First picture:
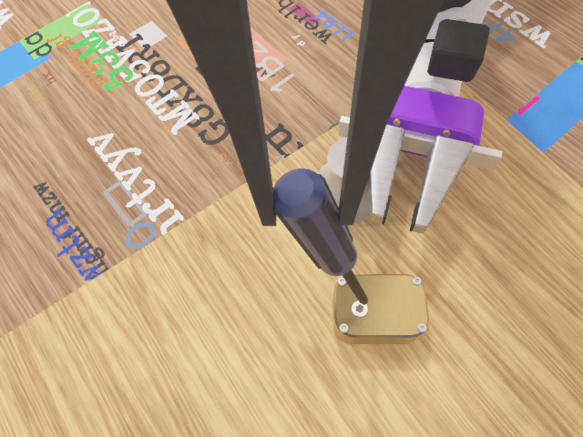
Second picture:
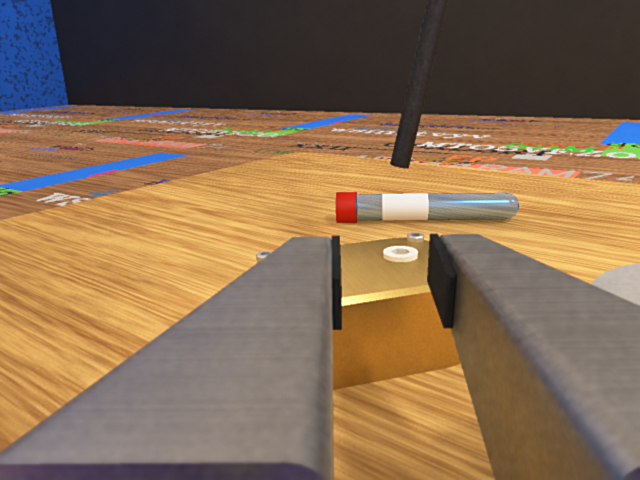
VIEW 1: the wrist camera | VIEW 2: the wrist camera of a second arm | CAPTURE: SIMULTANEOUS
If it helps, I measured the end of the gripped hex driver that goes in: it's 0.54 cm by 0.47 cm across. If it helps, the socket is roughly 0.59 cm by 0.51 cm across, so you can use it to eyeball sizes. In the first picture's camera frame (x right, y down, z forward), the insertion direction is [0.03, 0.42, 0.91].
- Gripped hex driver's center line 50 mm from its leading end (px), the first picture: [349, 276]
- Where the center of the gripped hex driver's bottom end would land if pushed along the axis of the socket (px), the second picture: [398, 249]
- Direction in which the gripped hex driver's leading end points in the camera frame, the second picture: [-0.20, 0.95, 0.23]
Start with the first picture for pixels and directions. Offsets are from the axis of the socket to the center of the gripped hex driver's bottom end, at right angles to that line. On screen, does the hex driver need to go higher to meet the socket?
Yes
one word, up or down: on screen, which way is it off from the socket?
down
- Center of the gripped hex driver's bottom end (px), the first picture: [363, 300]
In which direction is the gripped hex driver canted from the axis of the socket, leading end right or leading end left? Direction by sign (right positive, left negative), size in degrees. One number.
14
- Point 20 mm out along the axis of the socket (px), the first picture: [362, 300]
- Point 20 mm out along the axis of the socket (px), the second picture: [401, 184]
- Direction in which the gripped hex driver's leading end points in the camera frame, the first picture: [0.28, 0.39, 0.88]
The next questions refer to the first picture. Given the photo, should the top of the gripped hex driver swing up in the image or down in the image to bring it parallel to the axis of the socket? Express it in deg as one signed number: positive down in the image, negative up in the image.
-1
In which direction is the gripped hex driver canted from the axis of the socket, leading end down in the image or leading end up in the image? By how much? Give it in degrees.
Up, 1°
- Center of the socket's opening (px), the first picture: [359, 308]
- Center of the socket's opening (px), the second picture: [400, 251]
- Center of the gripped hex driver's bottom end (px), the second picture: [399, 166]
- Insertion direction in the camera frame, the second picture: [0.04, 0.95, 0.32]
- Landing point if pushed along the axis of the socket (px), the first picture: [359, 310]
